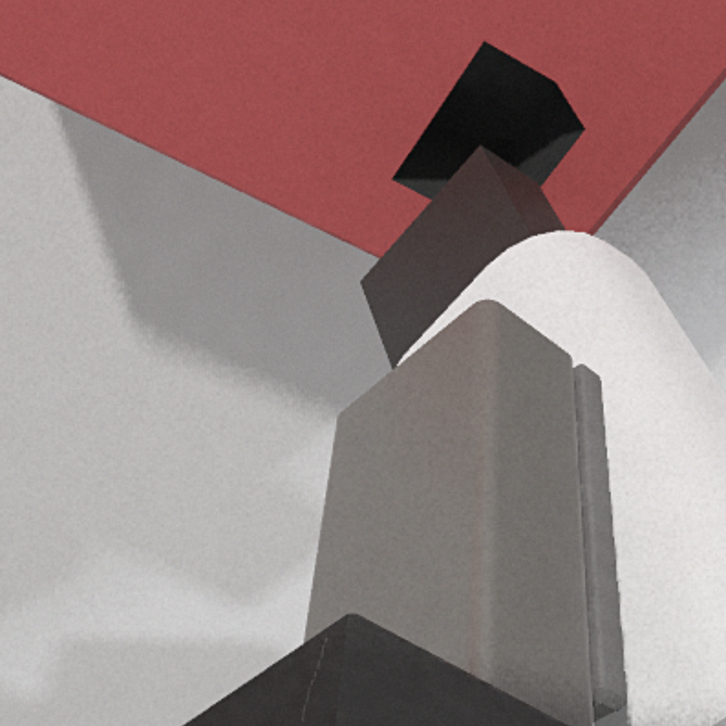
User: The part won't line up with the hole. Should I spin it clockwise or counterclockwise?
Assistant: Spin it 12° counterclockwise.
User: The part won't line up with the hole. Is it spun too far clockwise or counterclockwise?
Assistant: It's spun 12° too far clockwise.
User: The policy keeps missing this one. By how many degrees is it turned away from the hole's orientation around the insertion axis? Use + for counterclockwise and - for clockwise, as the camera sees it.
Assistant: -12°
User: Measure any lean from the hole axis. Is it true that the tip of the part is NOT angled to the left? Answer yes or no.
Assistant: no
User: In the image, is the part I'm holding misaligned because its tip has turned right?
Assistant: No
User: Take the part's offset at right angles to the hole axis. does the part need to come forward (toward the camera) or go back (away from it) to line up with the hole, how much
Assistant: forward, 4 mm
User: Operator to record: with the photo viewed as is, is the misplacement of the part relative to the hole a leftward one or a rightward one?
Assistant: Leftward
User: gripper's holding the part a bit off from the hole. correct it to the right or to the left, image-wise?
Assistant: to the right
